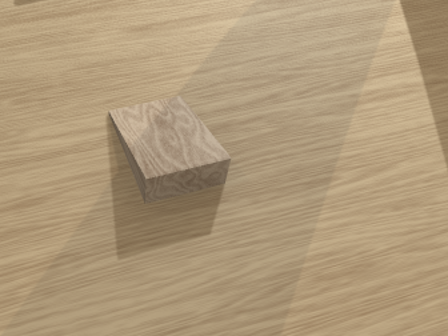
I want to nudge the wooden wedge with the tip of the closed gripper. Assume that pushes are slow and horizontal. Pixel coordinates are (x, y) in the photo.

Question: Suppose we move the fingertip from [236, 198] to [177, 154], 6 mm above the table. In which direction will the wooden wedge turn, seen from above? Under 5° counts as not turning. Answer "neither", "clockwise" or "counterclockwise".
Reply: counterclockwise
